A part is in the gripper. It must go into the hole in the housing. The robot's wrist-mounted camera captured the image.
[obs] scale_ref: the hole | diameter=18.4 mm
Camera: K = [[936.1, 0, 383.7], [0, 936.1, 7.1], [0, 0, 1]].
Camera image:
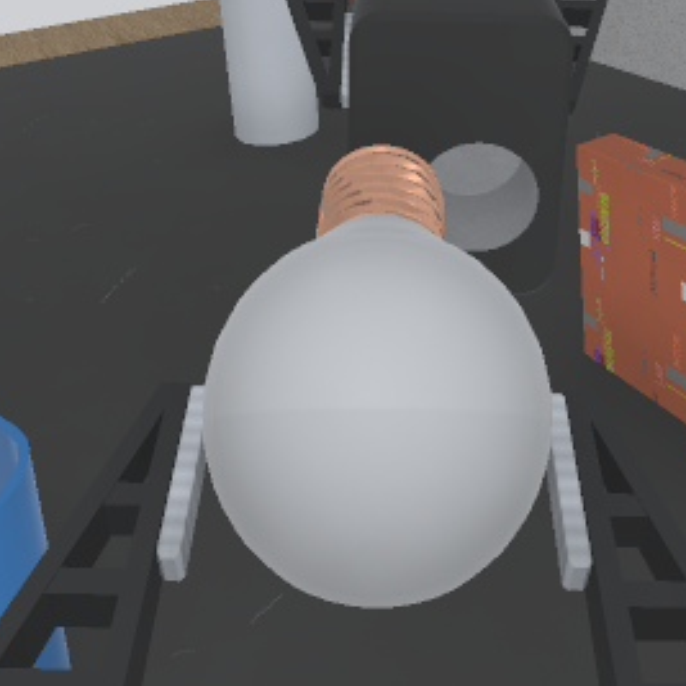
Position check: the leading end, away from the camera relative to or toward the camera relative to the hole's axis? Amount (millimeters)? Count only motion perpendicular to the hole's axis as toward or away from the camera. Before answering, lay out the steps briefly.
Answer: Leading end at [382, 194], hole at [477, 198]
Gap along the axis ≈ 9.5 mm
Pushed straight in, it lands at [383, 162]
Its miss has a component of 41.4 px toward the camera
Scale that way ≈ 5.94 px/mm
Offset = 41.4 / 5.94 = 7.0 mm
So: toward, 7.0 mm
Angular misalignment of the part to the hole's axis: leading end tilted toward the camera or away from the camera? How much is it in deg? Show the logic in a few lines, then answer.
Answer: Leading end at [382, 194]
50 mm back along its center line: [375, 507]
If it were straight, that would be at [373, 477]
The difference has a component of 31.2 px away from the camera
At about 8.83 px/mm, that's 31.2 / 8.83 = 3.5 mm
Its tail end leans asin(3.5 / 50) = 4° that way, so its leading end points toward the camera
So: toward, 4°
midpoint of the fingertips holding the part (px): [377, 401]
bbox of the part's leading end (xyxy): [327, 146, 437, 239]
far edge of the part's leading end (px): [386, 239]
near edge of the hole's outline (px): [474, 143]
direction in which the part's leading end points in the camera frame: [0.01, -0.38, 0.93]
